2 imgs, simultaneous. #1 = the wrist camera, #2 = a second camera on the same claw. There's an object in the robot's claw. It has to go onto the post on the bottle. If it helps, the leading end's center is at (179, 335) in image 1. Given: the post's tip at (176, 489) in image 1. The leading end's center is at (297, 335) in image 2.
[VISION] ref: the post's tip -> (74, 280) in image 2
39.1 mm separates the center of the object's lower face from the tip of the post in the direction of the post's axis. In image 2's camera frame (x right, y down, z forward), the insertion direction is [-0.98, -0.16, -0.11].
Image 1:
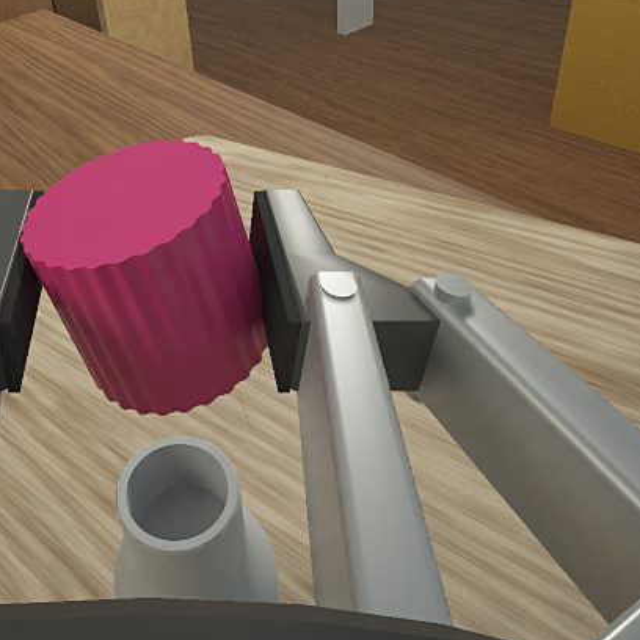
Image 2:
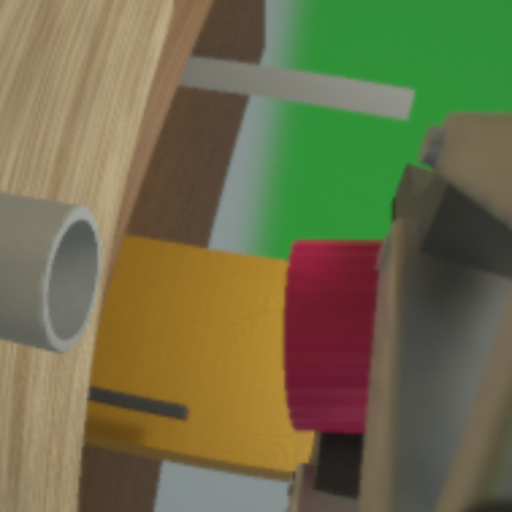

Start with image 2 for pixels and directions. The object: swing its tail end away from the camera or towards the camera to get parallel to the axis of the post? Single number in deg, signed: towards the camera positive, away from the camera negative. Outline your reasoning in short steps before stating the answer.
If it were straight, the object would be seen about 88° from end-on
It's seen about 83° from end-on
Its tail end leans 88 - 83 = 5° towards the camera, so its leading end points away from the camera
Final answer: -5
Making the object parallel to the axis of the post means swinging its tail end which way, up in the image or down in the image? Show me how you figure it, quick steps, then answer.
Leading end at (297, 335)
10 mm back along its center line: (355, 336)
If it were straight, that would be at (354, 344)
The difference has a component of 8.3 px up in the image
At about 5.88 px/mm, that's 8.3 / 5.88 = 1.4 mm
Its tail end leans asin(1.4 / 10) = 8° that way, so its leading end points down in the image
Final answer: Down
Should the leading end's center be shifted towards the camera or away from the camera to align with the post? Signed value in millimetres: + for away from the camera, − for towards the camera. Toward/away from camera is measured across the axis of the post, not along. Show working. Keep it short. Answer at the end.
Image 2: leading end at (297, 335), post at (74, 280)
Image 1: leading end at (179, 335), post at (176, 489)
Let g be the gap along the axis, d the offset away from image 2's camera, and s the offset downward in image 2
s ≈ 2.7 mm
In image 2 it looks 38.1 mm out along the axis: 0.92 g + 0.39 d - 0.01 s = 38.1
In image 1 it looks 5.9 mm across the axis (right is positive): 0.75 d + 0.66 s = 5.9
Solving: g = 39.1 mm, d = 5.5 mm
Final answer: -5.5
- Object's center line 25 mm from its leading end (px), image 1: (131, 221)
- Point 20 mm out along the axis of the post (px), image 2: (184, 300)
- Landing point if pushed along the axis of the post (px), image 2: (83, 298)
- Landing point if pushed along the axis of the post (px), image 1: (203, 474)
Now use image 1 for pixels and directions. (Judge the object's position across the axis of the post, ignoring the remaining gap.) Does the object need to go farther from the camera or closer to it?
Closer to the camera, by 1.9 mm.
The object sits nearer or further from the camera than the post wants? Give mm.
Further, 1.9 mm.
